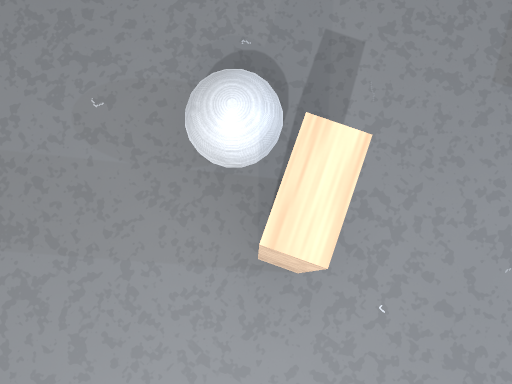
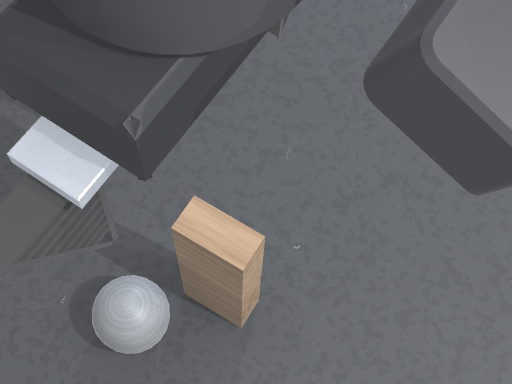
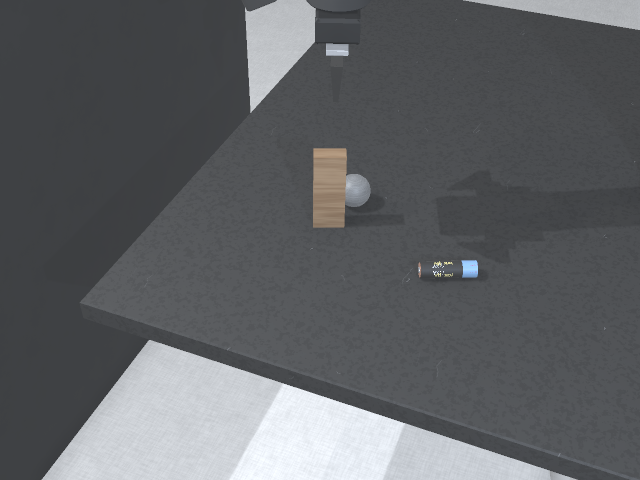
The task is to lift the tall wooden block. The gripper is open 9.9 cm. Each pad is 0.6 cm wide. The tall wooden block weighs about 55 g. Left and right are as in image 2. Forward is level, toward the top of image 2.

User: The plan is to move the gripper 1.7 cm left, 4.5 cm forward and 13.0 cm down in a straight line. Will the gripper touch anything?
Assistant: No
